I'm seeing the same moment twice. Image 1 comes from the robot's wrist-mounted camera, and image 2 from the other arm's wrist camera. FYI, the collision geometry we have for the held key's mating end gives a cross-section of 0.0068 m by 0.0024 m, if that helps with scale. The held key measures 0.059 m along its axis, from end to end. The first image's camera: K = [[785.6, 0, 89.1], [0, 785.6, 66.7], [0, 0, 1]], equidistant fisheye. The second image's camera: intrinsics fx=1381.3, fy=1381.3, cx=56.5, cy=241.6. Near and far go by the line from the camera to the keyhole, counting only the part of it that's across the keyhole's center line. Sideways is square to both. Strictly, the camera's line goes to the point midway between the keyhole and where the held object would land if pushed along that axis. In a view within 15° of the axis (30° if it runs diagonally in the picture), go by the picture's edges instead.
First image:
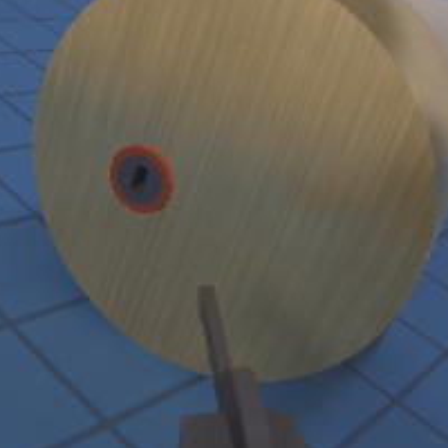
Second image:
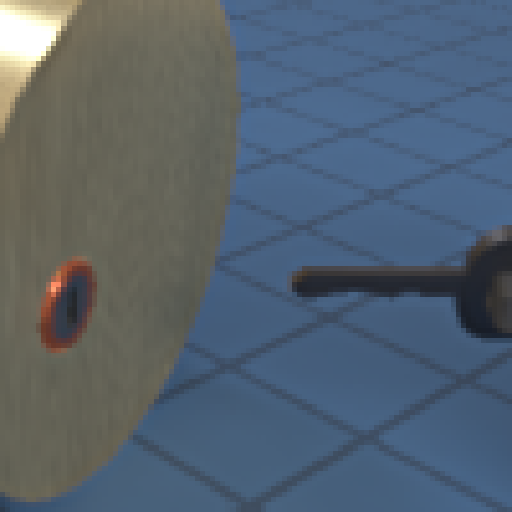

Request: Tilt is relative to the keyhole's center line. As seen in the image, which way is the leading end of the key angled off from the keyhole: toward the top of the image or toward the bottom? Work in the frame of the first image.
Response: top
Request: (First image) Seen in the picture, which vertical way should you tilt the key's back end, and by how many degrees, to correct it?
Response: Up, 28.3°
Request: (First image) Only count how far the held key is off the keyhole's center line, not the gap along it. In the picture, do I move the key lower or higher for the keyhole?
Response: Move it higher in the picture.
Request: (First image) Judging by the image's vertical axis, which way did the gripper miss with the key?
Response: Down
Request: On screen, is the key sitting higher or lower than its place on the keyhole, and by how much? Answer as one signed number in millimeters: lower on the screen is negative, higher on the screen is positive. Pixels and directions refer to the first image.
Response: -28 mm
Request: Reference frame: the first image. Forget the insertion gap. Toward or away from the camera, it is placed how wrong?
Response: Too much toward the camera
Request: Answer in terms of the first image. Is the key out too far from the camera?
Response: No
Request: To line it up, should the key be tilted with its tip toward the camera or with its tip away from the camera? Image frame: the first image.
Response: Tilt it 19.9° with its tip toward the camera.
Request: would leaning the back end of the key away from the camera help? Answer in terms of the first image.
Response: yes
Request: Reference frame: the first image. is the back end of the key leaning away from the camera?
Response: no
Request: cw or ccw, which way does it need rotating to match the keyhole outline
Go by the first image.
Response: cw
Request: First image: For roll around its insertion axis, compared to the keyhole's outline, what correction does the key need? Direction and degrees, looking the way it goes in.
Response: Clockwise 14.6°
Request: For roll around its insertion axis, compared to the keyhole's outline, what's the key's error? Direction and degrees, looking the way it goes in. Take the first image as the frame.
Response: Counterclockwise 14.6°
